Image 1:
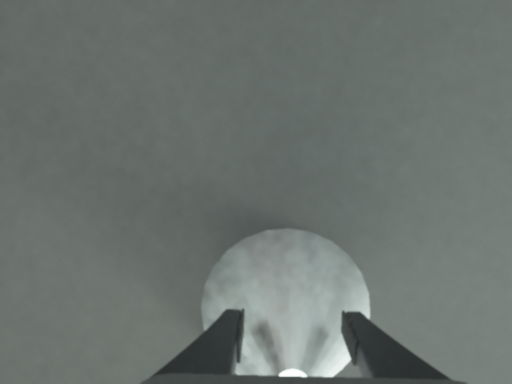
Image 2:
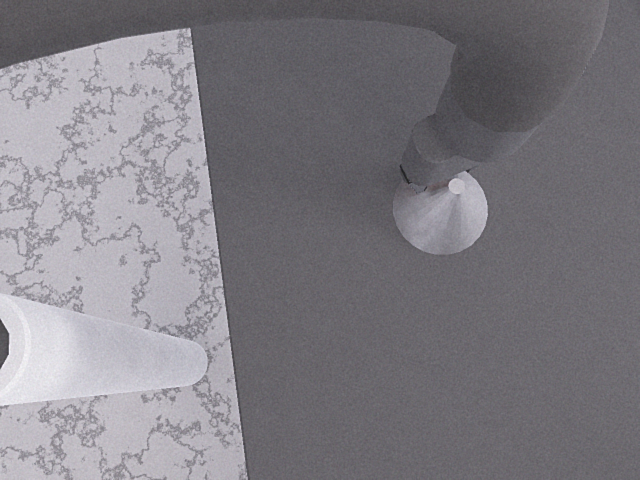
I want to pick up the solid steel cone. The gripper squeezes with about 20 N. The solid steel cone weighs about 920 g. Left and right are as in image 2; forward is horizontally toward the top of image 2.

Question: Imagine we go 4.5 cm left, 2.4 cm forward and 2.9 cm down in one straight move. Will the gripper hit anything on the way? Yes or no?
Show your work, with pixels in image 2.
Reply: Path of the gripper's tip: (443, 177) to (381, 160)
Height above the table: 4.2 cm to 1.2 cm
Nothing is in the way.
Answer: No
